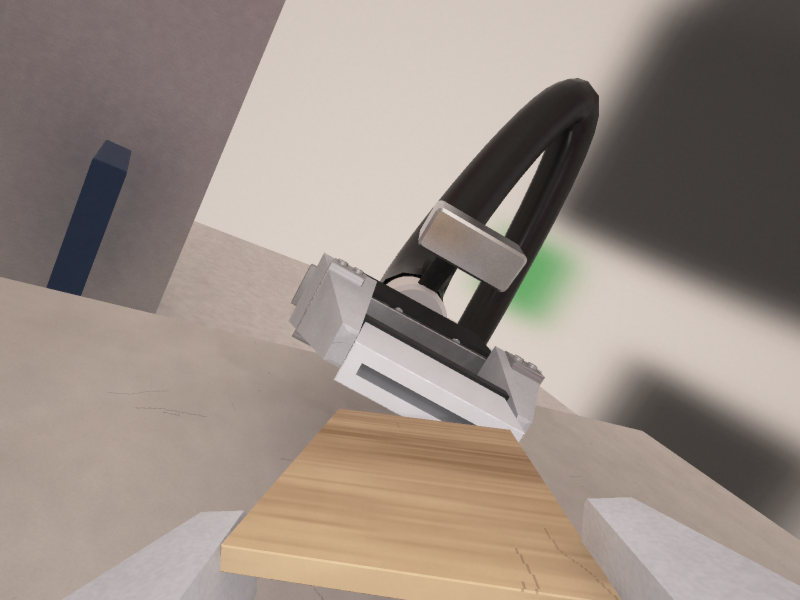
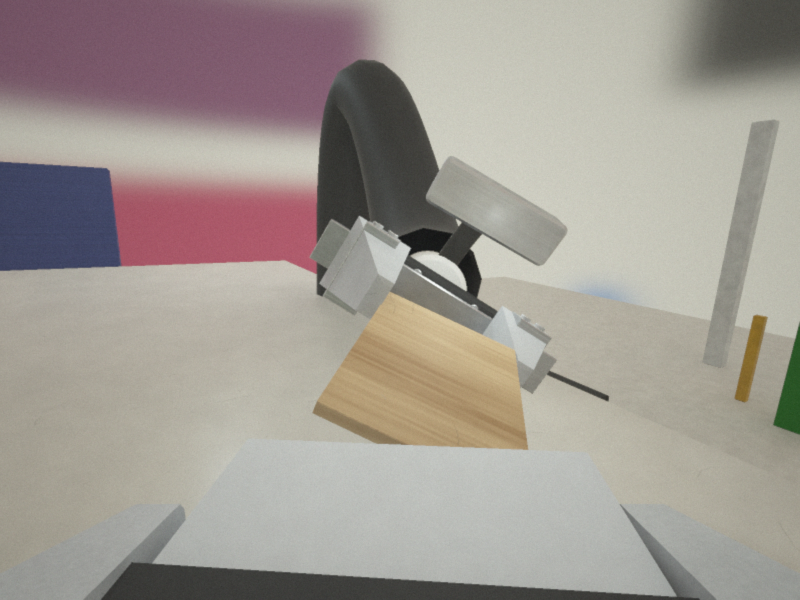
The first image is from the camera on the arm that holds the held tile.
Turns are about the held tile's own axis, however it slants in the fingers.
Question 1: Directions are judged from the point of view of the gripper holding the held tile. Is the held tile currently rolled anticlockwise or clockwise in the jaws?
clockwise
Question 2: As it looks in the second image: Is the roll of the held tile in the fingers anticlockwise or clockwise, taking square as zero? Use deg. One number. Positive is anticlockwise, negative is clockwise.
8
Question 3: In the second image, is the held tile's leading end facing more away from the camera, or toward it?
toward
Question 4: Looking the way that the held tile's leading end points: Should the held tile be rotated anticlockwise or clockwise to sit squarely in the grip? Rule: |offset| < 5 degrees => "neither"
anticlockwise
